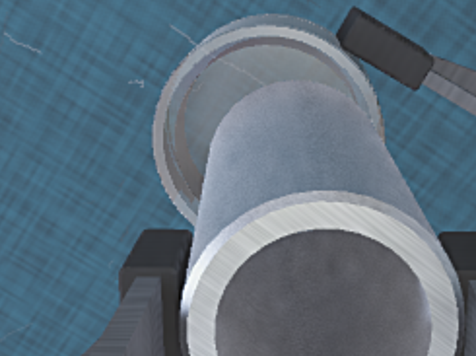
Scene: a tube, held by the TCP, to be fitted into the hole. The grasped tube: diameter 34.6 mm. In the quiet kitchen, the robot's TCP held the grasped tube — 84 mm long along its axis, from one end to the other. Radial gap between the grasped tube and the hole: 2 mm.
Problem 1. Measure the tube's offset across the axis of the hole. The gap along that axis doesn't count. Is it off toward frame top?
No
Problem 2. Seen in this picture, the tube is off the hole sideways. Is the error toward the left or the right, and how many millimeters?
Toward the right, 6 mm
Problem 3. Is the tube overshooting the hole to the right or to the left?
right
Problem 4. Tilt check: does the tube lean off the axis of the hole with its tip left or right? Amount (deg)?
3 deg left
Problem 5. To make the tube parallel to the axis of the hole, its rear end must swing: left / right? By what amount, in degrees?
3 deg left
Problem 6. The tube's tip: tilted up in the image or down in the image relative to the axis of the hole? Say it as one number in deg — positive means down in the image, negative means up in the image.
-1
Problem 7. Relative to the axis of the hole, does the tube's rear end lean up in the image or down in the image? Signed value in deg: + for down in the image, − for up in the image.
1
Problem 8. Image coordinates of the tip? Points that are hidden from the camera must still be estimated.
[296, 168]
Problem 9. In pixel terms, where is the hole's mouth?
[268, 143]
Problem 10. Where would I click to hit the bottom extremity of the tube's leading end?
[296, 252]
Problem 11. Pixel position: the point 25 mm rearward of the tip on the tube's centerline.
[301, 202]
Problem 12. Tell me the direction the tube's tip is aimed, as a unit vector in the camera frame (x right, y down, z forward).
[-0.05, -0.34, 0.94]
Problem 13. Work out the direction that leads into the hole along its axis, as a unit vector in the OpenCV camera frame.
[0.01, -0.32, 0.95]
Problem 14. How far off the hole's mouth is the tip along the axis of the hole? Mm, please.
Can't tell exactly when looking along the axis: roughly 1 to 23 mm. A look from the side would settle it.
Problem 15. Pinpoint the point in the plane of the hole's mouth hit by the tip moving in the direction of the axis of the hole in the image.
[296, 161]
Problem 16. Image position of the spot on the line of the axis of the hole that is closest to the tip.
[267, 150]
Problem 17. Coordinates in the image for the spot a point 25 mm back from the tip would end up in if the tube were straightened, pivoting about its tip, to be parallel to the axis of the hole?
[293, 200]
